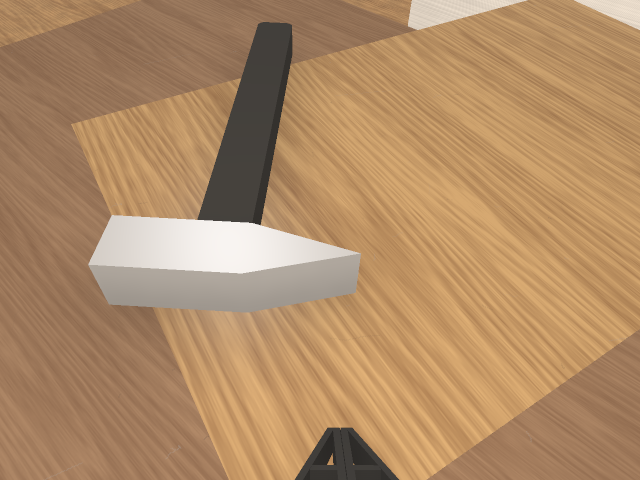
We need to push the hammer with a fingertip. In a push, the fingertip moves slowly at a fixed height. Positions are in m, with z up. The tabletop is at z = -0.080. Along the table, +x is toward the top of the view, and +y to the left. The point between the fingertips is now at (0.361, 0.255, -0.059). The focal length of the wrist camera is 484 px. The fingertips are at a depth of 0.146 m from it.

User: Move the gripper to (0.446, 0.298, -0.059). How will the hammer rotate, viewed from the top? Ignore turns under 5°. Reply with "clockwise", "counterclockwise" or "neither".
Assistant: counterclockwise

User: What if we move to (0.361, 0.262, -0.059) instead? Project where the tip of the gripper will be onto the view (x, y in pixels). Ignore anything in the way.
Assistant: (314, 438)

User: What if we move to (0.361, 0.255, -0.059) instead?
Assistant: (339, 439)

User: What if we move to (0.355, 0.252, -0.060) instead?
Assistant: (349, 462)

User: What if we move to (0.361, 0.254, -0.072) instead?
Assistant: (338, 454)

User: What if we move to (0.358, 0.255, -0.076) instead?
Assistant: (337, 468)
